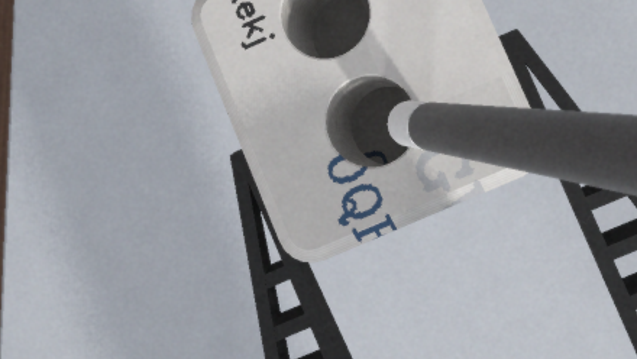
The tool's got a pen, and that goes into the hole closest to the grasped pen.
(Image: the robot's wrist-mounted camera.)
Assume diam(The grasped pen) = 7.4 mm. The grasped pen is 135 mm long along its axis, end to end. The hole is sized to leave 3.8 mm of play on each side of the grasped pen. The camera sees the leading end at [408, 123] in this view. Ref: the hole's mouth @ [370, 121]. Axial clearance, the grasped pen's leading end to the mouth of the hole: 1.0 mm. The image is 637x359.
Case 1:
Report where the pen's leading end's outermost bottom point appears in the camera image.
[407, 139]

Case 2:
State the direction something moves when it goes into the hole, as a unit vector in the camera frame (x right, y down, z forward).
[0.16, 0.09, 0.98]

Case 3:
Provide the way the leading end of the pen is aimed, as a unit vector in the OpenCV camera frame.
[-0.19, 0.03, 0.98]

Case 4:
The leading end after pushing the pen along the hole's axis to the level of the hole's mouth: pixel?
[408, 123]

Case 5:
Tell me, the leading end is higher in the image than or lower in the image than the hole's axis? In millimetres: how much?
Lower, 0.4 mm

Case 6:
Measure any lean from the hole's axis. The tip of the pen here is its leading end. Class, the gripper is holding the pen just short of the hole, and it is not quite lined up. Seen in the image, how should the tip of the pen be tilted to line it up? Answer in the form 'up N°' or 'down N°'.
down 4°

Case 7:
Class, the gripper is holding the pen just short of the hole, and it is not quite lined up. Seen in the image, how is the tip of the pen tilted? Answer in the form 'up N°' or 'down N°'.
up 4°

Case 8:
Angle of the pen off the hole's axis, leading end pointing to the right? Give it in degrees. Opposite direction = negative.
-20
